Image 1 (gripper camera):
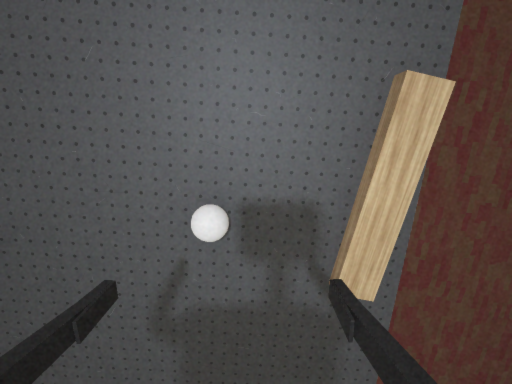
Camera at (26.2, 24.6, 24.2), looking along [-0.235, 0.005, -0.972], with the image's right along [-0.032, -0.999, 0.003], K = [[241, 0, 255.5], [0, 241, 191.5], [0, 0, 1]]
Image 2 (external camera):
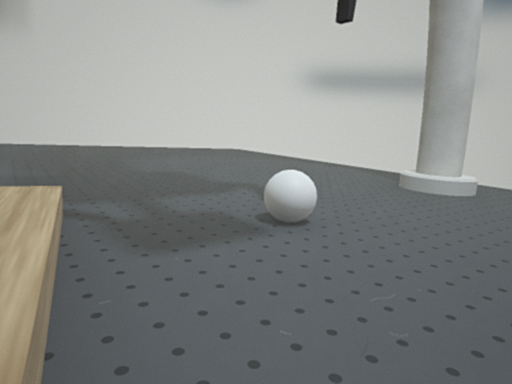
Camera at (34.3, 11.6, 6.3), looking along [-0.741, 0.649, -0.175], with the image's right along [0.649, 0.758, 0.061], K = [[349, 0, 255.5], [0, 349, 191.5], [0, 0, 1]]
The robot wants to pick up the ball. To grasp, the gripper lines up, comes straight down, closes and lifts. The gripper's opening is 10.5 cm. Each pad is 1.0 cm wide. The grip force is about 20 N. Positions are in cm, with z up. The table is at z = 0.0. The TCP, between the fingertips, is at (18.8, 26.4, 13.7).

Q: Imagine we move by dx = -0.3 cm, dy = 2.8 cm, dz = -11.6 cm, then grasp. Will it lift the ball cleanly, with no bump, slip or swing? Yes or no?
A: Yes

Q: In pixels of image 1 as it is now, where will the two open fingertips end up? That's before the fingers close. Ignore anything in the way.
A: (155, 217) and (264, 217)

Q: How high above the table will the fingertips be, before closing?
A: 2.1 cm

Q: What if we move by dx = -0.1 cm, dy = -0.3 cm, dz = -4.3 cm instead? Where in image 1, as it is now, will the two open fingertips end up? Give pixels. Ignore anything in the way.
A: (157, 249) and (313, 248)

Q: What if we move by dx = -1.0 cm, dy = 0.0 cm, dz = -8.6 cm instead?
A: (175, 236) and (298, 236)

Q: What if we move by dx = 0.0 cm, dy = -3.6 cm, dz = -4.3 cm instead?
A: (206, 247) and (363, 246)

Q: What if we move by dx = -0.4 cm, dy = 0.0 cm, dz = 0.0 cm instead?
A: (118, 295) and (328, 294)
